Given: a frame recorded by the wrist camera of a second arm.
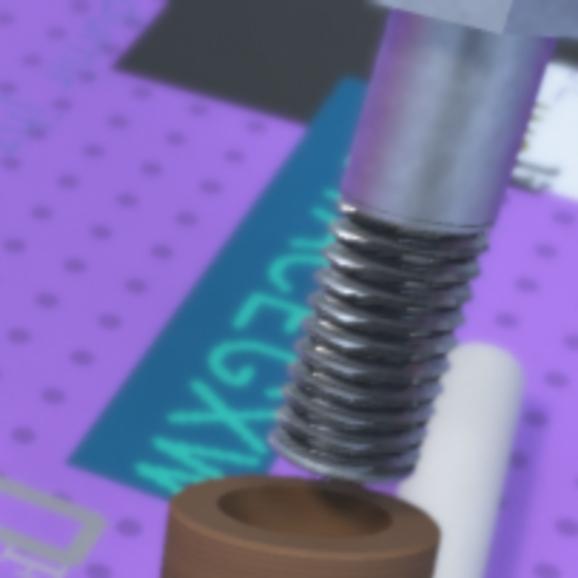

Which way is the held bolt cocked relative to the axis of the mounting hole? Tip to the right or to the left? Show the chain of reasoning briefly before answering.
Tip at (340, 457)
20 mm back along its center line: (432, 158)
If it were straight, that would be at (391, 149)
The difference has a component of 41.9 px to the right
At about 16.9 px/mm, that's 41.9 / 16.9 = 2.5 mm
Its tail end leans asin(2.5 / 20) = 7° that way, so its tip points to the left
Final answer: left

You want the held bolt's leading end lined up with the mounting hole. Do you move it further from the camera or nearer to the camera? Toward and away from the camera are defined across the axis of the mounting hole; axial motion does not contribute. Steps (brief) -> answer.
Tip at (340, 457), mounting hole at (304, 511)
Gap along the axis ≈ 3.2 mm
Pushed straight in, it lands at (333, 503)
Its miss has a component of 10.8 px further from the camera
Scale that way ≈ 4.27 px/mm
Offset = 10.8 / 4.27 = 2.5 mm
Final answer: nearer

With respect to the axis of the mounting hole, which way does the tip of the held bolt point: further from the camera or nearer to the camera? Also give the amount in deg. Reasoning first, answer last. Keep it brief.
If it were straight, the held bolt would be seen about 75° from end-on
It's seen about 70° from end-on
Its tail end leans 75 - 70 = 5° nearer to the camera, so its tip points further from the camera
Final answer: 5° further
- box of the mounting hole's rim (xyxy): [217, 486, 392, 537]
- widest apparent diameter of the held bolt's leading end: 149 px
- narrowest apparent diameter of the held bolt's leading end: 49 px
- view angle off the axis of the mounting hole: 73°
